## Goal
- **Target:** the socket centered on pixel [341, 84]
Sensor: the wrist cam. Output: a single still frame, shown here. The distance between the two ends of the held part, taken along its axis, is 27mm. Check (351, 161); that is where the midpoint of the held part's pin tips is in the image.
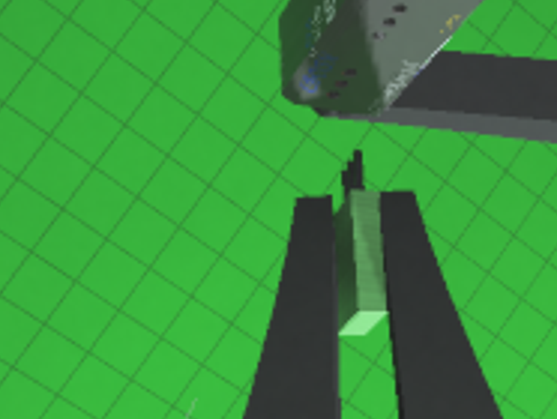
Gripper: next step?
Roll the held part 7 degrees clockwise, as seen from its tail end. Shift the held part 1 mm left and 7 mm toward the camera. Then push it straight in.

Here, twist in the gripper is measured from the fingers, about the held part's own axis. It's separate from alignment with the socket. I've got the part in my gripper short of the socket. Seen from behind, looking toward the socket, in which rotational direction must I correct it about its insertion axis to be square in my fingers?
Counter-clockwise

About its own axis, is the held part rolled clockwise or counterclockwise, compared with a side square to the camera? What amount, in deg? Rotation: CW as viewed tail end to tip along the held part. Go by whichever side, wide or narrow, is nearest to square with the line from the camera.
clockwise, 18 degrees
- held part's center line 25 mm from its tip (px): (361, 312)
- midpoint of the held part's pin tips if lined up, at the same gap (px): (345, 141)
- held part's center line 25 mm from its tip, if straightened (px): (361, 312)
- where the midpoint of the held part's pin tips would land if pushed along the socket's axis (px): (347, 105)
